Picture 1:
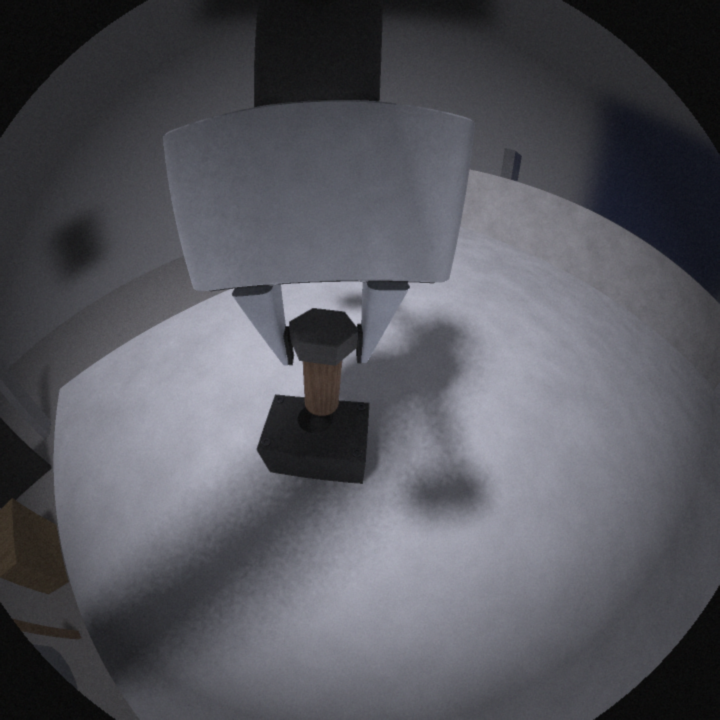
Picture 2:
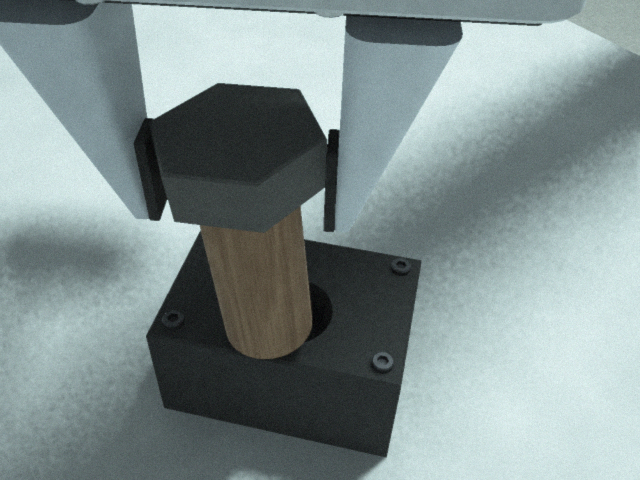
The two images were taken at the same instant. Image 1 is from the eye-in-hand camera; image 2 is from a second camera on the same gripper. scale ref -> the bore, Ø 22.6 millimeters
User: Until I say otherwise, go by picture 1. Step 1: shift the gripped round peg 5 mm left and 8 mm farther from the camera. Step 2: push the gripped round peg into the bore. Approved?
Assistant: Not yet. That move goes the wrong way. Tilt the gripped round peg's back end 5° left, pivoting on its tip. Shift the gripped round peg 5 mm left and 8 mm closer to the camera. Then guide it straight in.
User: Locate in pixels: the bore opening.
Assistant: [315, 418]
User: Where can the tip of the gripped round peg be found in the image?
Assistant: [321, 403]
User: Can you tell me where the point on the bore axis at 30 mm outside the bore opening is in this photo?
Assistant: [310, 386]
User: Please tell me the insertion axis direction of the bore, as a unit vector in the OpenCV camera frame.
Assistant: [-0.02, 0.71, 0.70]
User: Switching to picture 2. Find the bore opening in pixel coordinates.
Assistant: [290, 309]
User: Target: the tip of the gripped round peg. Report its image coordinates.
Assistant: [269, 326]
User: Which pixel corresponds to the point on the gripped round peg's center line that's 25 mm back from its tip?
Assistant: [257, 257]
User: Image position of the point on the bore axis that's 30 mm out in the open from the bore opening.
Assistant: [289, 228]
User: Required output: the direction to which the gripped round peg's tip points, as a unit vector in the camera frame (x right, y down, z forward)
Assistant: [0.05, 0.71, 0.70]
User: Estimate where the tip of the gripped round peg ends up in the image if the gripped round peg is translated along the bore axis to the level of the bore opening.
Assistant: [270, 335]
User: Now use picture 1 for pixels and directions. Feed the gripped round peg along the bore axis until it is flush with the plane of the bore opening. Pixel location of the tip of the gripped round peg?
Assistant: [322, 406]
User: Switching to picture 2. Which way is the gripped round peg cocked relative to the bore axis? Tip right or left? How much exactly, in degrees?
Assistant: 5° right
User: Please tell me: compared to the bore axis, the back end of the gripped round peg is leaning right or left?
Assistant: left
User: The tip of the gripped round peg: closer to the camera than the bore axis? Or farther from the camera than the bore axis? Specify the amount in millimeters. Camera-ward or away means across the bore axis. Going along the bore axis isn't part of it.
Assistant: 8 mm closer
